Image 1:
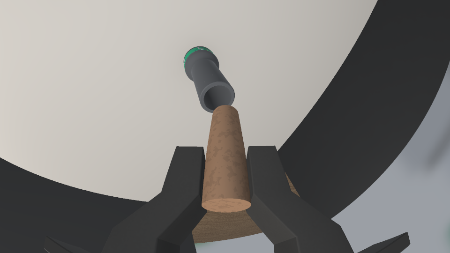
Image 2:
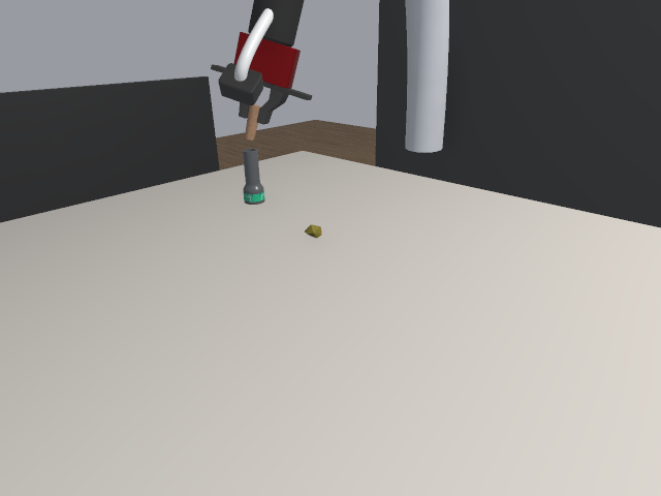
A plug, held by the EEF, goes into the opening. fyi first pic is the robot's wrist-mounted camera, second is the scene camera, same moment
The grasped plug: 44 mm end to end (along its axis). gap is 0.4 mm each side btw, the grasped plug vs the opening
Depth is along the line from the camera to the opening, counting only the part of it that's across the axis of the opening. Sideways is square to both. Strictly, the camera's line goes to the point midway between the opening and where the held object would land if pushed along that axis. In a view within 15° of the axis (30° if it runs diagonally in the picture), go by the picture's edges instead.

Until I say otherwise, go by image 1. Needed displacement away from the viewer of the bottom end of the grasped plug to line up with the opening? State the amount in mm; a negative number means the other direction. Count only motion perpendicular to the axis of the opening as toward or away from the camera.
-0.8
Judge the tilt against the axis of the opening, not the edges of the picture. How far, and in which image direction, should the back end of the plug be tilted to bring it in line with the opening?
17.0° to the right
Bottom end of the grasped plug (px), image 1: x=225, y=115
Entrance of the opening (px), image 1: x=217, y=98
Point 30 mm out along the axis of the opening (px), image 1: x=235, y=133
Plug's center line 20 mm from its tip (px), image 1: x=225, y=148
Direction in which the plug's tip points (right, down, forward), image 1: [-0.02, -0.71, 0.71]
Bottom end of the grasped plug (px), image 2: x=249, y=138
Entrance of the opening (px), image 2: x=249, y=150
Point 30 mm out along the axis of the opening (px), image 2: x=247, y=127
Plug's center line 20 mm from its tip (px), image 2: x=252, y=123
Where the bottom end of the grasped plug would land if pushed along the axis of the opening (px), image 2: x=250, y=150
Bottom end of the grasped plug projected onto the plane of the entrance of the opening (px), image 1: x=217, y=99
